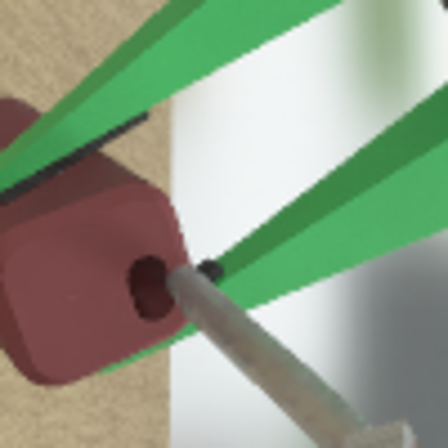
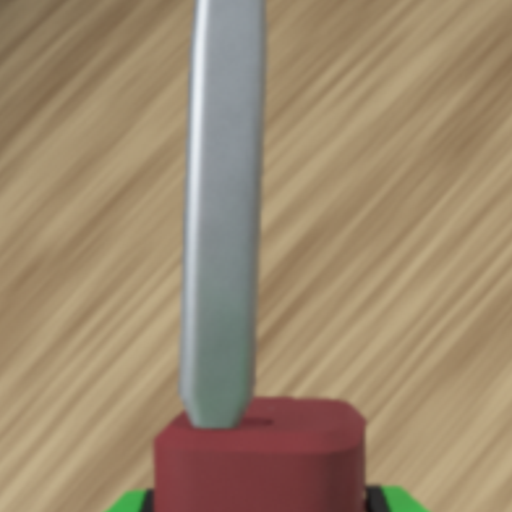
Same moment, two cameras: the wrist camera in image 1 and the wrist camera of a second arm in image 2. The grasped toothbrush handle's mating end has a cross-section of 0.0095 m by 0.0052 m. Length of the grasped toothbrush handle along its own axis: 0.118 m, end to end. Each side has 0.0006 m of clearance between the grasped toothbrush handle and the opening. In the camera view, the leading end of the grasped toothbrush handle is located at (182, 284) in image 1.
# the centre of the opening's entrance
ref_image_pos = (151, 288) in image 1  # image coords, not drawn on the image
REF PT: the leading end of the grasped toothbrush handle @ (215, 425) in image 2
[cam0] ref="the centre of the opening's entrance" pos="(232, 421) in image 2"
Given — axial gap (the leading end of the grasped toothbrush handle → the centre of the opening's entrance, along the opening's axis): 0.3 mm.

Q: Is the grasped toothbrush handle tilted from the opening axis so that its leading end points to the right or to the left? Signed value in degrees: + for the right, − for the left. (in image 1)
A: +4
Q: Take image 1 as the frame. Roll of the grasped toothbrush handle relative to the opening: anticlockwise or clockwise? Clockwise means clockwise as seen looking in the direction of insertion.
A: anticlockwise
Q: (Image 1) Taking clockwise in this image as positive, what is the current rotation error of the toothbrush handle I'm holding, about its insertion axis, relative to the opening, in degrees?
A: -14°
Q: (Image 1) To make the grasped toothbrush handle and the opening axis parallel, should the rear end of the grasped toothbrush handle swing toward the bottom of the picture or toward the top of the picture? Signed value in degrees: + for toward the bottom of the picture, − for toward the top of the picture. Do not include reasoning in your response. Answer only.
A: +1
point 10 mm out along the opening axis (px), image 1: (177, 311)
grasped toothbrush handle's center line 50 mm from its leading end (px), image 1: (329, 420)
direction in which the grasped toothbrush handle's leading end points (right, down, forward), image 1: [-0.51, -0.26, 0.82]
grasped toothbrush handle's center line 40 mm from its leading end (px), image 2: (226, 99)
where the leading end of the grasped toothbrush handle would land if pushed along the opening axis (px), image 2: (215, 428)
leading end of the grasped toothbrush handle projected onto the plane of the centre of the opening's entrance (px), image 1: (181, 284)
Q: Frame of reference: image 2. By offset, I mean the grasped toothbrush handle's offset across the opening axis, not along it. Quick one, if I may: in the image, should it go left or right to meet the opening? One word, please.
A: right
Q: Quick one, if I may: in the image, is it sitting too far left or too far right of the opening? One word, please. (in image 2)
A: left
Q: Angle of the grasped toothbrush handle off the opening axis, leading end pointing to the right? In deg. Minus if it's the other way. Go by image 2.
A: -2
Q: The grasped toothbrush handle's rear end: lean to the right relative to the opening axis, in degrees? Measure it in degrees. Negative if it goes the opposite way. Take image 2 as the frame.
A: +2
